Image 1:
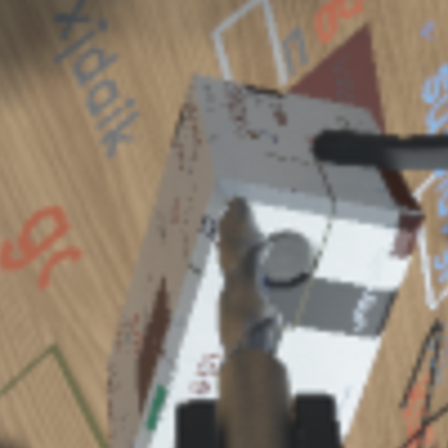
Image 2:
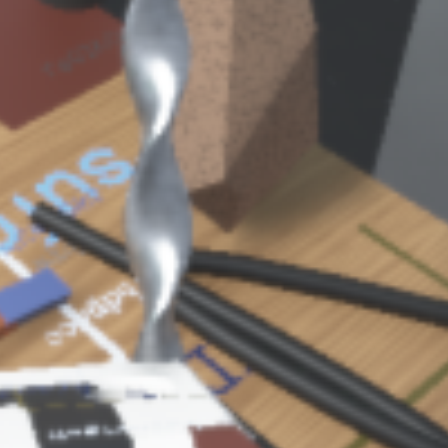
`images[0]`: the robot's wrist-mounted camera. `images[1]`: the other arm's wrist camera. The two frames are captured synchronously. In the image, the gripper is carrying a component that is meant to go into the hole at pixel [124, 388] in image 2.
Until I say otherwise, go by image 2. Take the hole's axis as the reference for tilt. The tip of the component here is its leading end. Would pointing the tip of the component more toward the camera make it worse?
Yes
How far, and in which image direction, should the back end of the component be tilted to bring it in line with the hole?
4° to the left
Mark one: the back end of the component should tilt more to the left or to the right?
left
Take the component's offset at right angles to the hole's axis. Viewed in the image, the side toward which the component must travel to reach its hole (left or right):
Left
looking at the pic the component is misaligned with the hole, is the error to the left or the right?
to the right
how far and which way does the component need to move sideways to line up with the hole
4.5 mm left
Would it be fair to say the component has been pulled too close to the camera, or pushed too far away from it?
pushed
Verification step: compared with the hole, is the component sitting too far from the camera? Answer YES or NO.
YES
